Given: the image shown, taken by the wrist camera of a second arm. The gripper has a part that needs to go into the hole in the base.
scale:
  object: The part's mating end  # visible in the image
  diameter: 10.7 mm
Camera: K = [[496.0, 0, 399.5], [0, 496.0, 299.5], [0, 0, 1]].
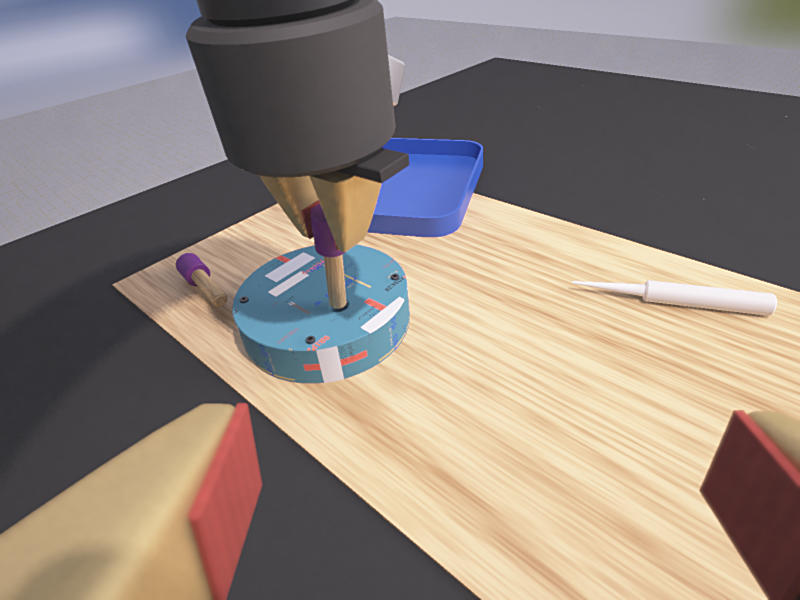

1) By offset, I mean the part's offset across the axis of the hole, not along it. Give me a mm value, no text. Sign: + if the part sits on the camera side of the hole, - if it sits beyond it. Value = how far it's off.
3.4
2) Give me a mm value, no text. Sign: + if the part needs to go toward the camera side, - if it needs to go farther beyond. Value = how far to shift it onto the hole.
-3.4
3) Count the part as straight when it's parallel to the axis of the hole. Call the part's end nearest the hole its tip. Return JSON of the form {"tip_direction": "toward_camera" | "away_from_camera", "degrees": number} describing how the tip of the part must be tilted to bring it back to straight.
{"tip_direction": "toward_camera", "degrees": 6}
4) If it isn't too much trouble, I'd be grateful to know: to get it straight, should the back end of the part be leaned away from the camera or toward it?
Away
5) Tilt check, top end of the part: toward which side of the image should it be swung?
Left
